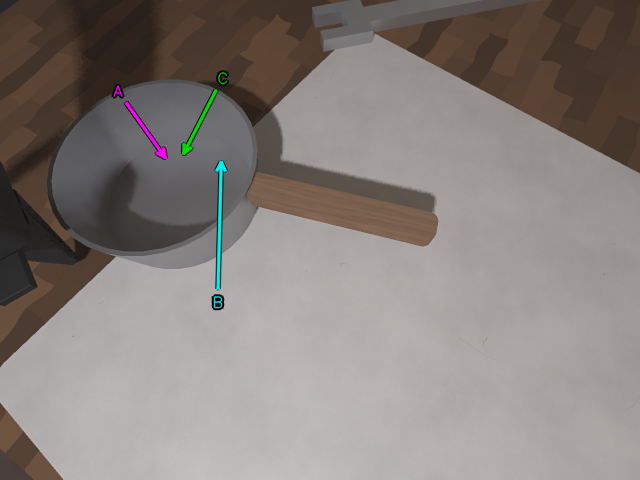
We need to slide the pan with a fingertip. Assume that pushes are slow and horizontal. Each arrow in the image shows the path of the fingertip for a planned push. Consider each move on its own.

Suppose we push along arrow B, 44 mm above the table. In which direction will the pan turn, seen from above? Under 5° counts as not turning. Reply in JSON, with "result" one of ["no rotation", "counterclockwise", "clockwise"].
{"result": "counterclockwise"}

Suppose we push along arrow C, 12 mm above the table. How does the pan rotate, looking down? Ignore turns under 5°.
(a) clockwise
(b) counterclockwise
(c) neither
b
